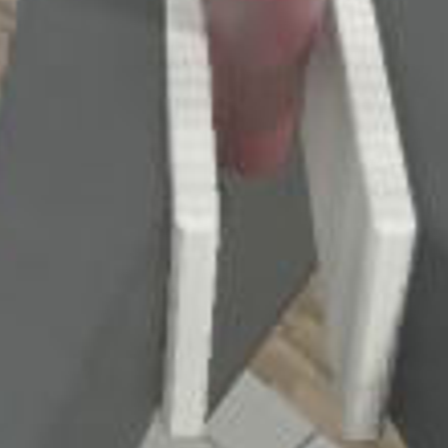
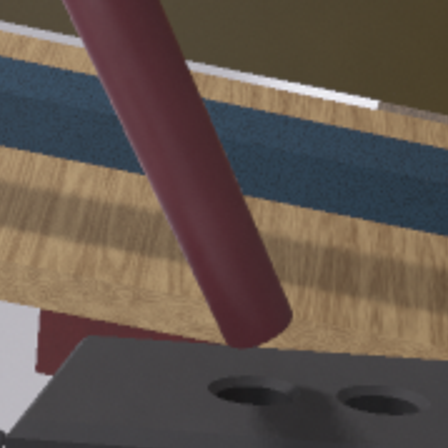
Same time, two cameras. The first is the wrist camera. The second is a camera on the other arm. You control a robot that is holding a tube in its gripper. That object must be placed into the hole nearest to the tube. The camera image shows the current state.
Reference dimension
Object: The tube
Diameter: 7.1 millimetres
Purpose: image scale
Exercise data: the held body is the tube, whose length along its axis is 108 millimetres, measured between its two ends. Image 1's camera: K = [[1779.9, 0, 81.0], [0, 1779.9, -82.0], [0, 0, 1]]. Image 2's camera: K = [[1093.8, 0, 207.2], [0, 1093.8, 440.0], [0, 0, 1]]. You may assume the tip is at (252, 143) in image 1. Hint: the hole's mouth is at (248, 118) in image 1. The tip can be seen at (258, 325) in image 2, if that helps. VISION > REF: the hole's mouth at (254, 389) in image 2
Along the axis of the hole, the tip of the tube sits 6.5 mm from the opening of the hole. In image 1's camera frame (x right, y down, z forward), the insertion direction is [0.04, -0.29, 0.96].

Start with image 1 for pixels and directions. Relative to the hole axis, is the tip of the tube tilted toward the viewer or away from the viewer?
away
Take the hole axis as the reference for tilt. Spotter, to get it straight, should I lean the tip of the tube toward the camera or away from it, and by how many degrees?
Toward the camera, 30°
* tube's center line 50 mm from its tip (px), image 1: (256, 83)
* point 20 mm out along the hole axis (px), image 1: (259, 199)
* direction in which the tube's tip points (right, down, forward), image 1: [0.09, 0.22, 0.97]
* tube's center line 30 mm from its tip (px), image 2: (126, 33)
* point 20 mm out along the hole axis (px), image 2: (266, 184)
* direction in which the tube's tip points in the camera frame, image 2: [0.38, 0.74, 0.56]
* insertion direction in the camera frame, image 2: [-0.04, 0.93, 0.36]
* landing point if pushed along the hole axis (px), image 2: (254, 389)
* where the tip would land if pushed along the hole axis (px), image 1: (248, 119)
